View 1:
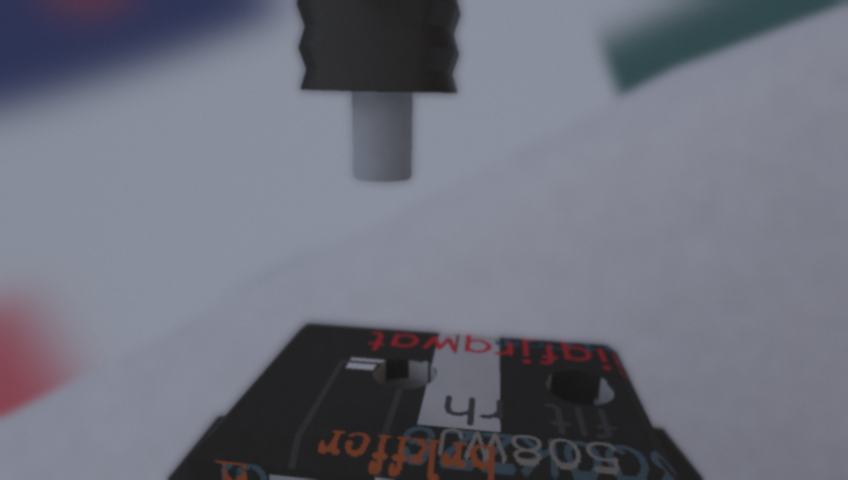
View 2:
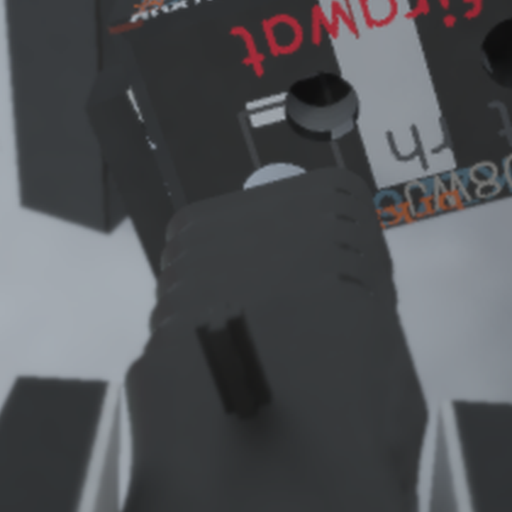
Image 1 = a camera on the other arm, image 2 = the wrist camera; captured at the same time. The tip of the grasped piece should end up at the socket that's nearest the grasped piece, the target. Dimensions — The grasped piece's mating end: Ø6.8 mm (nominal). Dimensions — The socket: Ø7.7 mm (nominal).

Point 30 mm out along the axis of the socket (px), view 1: (407,115)
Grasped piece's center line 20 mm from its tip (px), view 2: (278,329)
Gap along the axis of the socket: 22.9 mm
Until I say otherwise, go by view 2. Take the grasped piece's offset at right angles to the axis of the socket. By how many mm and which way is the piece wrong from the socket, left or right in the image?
3.7 mm left
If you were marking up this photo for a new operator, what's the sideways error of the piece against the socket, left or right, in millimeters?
Left, 3.7 mm
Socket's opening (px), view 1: (404,372)
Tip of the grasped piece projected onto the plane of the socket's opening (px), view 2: (284,95)
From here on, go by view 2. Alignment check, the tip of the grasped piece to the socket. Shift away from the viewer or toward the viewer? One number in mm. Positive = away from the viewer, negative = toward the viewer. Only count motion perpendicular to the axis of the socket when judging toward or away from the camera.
1.4
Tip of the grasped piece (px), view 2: (281,199)
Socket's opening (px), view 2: (321,107)
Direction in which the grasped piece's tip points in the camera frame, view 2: [0.03, -0.29, 0.96]
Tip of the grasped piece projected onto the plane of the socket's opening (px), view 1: (382,361)
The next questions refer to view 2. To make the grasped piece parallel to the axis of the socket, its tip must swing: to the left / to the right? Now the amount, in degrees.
0.0 degrees
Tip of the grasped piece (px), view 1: (382,178)
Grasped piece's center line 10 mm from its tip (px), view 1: (382,87)
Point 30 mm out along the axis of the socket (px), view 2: (328,255)
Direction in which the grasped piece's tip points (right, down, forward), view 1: [-0.02, 0.97, 0.26]
